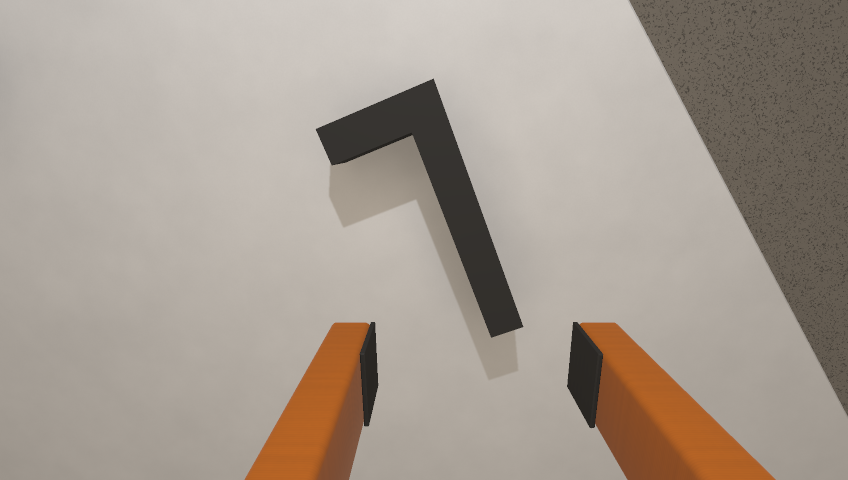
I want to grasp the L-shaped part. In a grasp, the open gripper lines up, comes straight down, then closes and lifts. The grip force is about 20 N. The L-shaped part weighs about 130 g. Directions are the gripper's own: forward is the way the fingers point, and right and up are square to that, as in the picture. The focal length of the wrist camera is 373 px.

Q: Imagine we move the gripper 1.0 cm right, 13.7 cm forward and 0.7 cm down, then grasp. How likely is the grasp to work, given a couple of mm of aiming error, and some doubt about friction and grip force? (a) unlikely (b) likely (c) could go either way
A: b

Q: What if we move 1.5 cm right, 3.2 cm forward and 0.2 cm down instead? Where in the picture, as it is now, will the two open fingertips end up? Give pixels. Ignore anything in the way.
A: (431, 310) and (579, 310)

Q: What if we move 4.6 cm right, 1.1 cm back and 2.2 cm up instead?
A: (565, 294) and (801, 294)

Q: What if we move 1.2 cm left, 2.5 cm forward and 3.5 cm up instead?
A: (345, 212) and (510, 210)

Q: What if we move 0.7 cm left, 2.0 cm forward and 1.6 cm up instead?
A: (362, 275) and (528, 274)

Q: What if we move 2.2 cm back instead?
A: (361, 408) and (605, 410)

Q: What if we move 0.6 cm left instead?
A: (354, 354) and (546, 354)

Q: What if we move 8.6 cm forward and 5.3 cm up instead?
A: (399, 151) and (512, 149)
